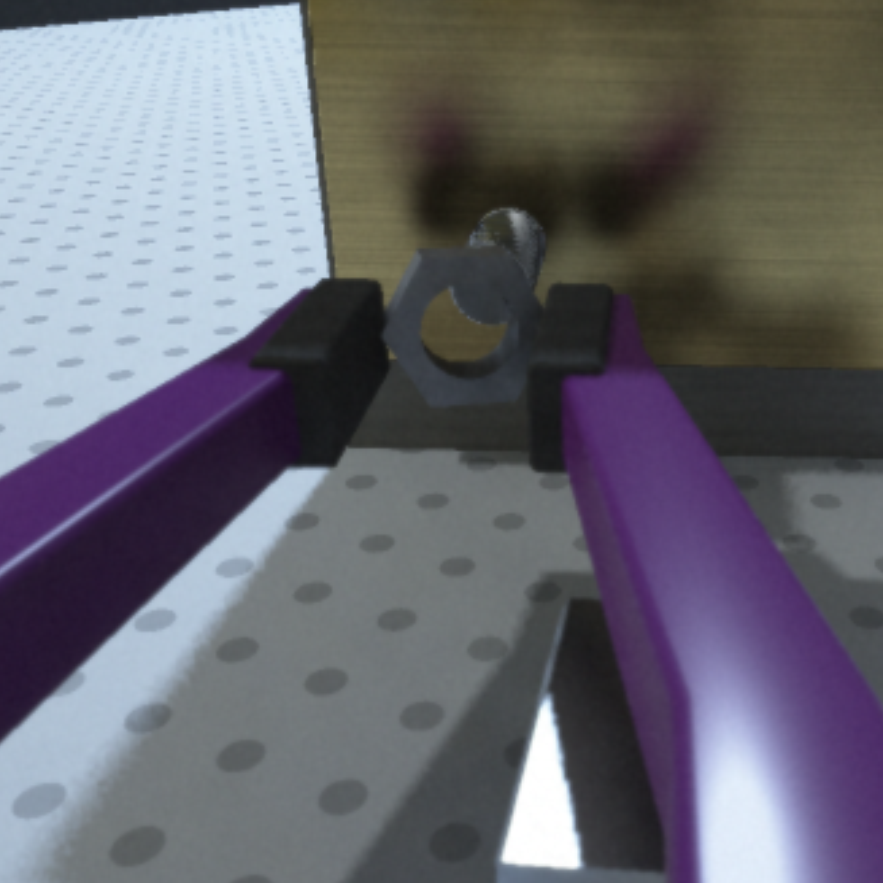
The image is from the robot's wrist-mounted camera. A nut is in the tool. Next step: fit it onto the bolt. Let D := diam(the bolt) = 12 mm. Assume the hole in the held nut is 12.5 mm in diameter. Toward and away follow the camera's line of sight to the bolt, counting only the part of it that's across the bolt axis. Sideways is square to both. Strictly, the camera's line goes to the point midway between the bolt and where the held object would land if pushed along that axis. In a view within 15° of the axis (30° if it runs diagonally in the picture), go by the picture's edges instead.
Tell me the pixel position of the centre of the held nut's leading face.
[462, 317]
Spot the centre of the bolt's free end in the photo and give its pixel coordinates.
[490, 287]
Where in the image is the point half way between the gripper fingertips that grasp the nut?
[468, 328]
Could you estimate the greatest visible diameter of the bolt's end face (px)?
83
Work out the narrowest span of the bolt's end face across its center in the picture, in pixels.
76
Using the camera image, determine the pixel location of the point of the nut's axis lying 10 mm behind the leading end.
[470, 331]
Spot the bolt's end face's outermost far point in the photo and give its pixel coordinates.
[473, 321]
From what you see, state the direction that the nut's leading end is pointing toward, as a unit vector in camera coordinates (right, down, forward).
[-0.26, -0.25, 0.93]
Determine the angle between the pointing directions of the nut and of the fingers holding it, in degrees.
19
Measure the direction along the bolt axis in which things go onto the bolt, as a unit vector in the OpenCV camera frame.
[0.01, -0.42, 0.91]
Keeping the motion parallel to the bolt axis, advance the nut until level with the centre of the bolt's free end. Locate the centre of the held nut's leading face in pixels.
[468, 305]
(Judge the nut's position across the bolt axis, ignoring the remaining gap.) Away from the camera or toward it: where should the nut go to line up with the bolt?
Toward it
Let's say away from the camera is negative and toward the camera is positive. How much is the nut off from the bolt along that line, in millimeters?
-4 mm
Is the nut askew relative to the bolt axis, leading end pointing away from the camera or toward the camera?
away
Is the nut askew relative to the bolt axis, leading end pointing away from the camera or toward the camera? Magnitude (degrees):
15 deg away
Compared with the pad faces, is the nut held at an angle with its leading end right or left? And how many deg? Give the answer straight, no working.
15 deg left
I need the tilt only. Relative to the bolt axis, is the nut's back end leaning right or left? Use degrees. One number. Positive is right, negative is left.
+10
